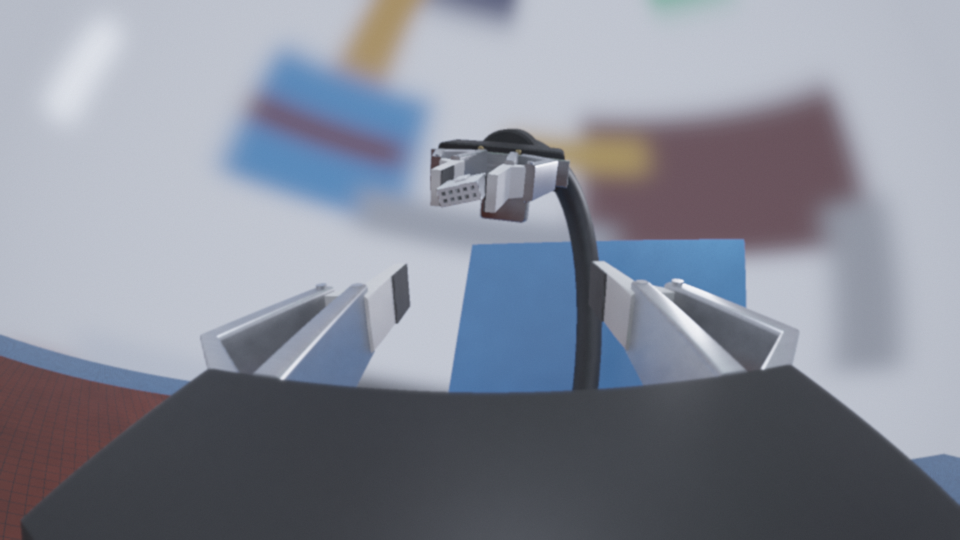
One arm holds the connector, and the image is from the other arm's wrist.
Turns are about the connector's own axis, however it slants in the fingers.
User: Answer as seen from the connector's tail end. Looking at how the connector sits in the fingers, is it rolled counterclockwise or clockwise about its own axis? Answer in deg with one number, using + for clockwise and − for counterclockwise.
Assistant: +17
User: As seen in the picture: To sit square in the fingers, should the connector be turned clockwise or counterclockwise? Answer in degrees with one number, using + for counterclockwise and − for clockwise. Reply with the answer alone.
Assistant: -17
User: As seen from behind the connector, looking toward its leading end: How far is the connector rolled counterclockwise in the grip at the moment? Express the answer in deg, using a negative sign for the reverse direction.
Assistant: -17
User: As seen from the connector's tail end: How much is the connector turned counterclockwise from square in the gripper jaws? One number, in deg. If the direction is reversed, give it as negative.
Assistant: -17
